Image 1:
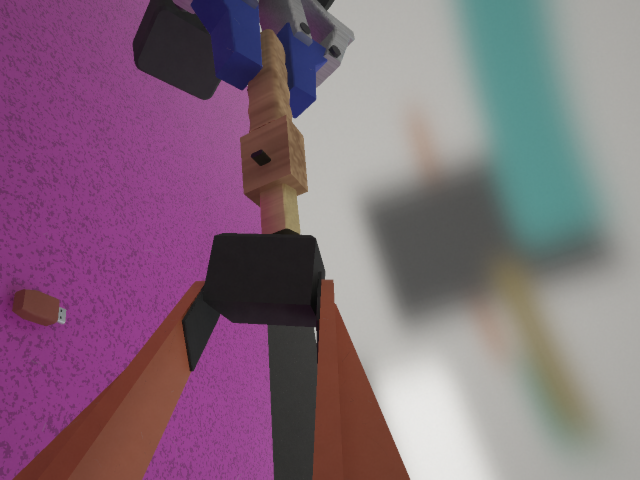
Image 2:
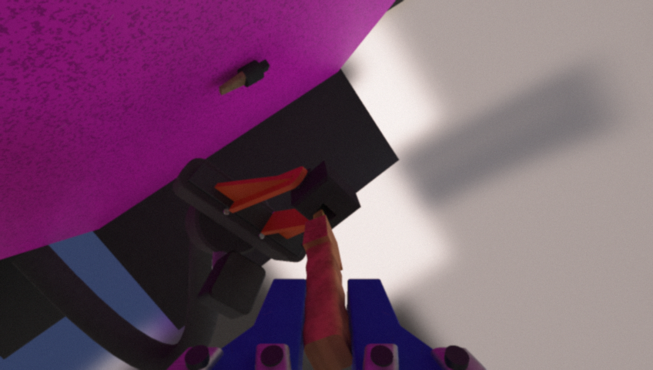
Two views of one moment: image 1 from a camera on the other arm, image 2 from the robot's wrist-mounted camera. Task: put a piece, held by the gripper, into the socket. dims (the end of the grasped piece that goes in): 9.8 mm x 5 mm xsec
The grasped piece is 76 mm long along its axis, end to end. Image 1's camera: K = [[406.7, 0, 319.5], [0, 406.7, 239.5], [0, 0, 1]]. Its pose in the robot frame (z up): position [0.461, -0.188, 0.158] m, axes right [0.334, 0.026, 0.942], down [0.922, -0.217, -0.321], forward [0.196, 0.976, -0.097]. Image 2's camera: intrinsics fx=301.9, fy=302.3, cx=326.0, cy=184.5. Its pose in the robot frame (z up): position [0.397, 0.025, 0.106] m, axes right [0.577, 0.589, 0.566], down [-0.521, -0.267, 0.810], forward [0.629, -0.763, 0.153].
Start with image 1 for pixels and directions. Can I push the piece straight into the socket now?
Not yet. Tilt the piece's tail end 10° right and 8° closer to the camera, pivoting on its leading end. Turn it 21° counterclockwise, as seen from its tail end. Move the piece 0.6 mm right and 3.8 mm farther from the camera. Then guide it straight in.
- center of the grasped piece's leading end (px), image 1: (279, 236)
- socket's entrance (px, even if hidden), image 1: (280, 247)
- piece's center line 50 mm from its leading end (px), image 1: (269, 98)
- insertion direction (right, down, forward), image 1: [-0.08, 0.91, -0.40]
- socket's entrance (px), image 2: (326, 213)
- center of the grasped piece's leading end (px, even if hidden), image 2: (320, 219)
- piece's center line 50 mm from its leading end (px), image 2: (324, 284)
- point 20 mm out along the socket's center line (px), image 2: (331, 240)
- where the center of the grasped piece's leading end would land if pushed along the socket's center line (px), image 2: (320, 218)
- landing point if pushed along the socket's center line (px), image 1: (278, 240)
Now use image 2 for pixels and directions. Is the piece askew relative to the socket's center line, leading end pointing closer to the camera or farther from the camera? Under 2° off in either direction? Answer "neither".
farther
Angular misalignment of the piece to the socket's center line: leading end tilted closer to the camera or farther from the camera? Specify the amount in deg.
farther, 12°
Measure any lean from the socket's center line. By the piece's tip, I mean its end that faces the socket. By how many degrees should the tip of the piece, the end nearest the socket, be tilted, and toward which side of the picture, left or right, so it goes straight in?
2° to the left
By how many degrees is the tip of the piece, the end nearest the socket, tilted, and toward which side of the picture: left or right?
2° to the right
